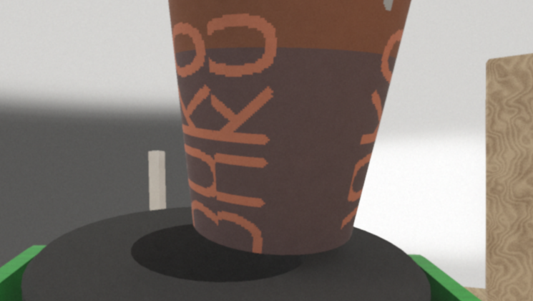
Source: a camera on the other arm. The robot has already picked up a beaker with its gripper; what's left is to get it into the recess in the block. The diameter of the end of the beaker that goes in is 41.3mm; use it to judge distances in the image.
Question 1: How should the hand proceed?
Swing the beaker's rear end 4° farther from the camera, pivoting on its tip. Shift the beaker 13.3 mm left and 2.8 mm closer to the camera. Then guide it straight in.
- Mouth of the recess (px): (219, 245)
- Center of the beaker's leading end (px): (270, 222)
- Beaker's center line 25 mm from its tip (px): (276, 127)
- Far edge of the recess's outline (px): (225, 223)
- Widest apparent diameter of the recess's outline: 176 px
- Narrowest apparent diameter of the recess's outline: 59 px
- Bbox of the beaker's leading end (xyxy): [193, 200, 351, 254]
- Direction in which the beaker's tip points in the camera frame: [-0.03, 0.96, 0.27]
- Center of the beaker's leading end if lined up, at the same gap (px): (220, 223)
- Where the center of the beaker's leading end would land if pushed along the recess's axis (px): (269, 244)
